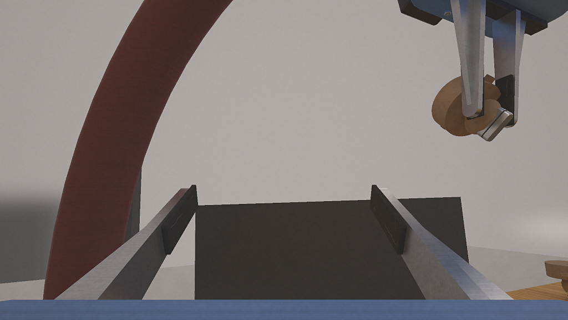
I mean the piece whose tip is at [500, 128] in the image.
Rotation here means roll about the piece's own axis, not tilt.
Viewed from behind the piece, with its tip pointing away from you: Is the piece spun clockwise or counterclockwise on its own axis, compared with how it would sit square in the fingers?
Counterclockwise
